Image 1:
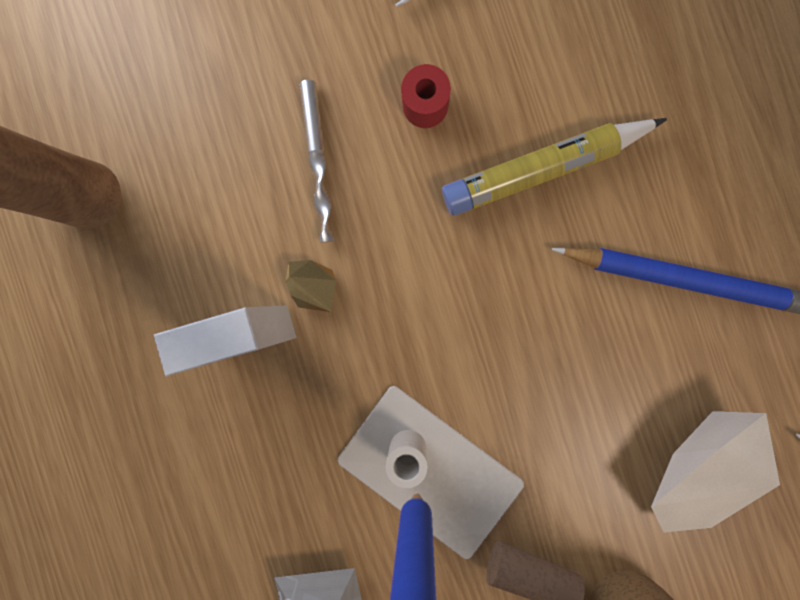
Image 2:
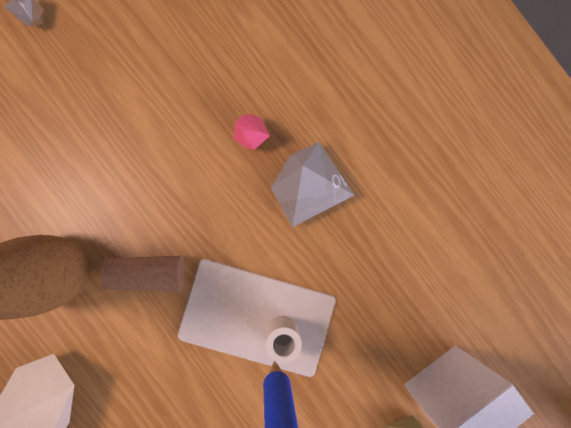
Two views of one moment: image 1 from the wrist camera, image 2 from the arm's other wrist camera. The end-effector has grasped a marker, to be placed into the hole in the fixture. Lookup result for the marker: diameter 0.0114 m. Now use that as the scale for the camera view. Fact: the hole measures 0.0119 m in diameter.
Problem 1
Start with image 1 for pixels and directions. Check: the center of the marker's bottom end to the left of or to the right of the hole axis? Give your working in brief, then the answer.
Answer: Leading end at (417, 493), hole at (406, 467)
Gap along the axis ≈ 25.2 mm
Pushed straight in, it lands at (417, 471)
Its miss has a component of 11.3 px to the right
Scale that way ≈ 2.17 px/mm
Offset = 11.3 / 2.17 = 5.2 mm
Answer: right

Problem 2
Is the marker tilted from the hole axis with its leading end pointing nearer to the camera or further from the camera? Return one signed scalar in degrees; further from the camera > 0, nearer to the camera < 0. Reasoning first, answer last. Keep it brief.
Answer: If it were straight, the marker would be seen about 22° from end-on
It's seen about 18° from end-on
Its tail end leans 22 - 18 = 4° nearer to the camera, so its leading end points further from the camera
Answer: 4
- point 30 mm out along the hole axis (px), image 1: (404, 493)
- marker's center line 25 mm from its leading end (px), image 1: (416, 516)
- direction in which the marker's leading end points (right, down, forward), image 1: [0.05, 0.07, 1.00]
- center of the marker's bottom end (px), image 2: (274, 361)
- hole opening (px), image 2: (283, 345)
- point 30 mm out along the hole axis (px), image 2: (286, 364)
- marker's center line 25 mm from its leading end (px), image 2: (277, 386)
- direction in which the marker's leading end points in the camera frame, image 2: [-0.07, -0.05, 1.00]
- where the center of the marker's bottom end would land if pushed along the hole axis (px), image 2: (273, 345)
